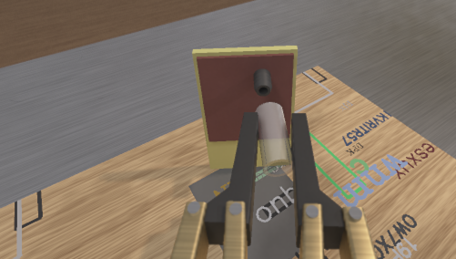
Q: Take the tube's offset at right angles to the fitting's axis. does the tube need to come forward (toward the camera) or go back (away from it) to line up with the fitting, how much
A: forward, 5 mm
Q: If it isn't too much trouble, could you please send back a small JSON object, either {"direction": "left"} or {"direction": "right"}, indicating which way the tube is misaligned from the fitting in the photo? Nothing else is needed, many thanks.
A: {"direction": "right"}
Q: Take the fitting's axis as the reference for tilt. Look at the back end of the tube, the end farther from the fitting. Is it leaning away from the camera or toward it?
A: Away
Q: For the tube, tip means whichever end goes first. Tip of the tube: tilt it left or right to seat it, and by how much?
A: Right by 4°
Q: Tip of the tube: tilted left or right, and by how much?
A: Left by 4°
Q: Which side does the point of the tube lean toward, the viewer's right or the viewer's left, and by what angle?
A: The viewer's left, 4°
